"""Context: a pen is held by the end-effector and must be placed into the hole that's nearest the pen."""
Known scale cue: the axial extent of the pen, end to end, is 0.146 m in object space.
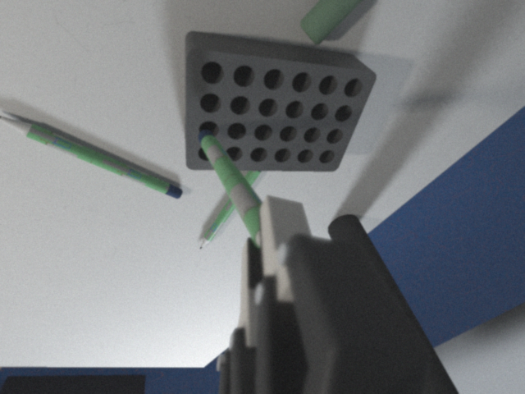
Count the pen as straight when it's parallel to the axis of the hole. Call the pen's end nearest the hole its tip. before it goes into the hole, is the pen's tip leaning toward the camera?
no
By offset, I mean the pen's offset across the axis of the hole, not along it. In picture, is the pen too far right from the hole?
No
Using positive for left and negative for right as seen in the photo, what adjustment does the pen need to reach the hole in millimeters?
-3.0 mm
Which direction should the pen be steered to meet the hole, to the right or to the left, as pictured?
It should be steered to the right.
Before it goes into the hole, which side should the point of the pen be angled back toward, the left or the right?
It should be angled back toward the right.
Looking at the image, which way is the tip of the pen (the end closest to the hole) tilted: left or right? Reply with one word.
left
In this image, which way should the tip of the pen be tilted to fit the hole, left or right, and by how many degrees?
Right, 8.0 degrees
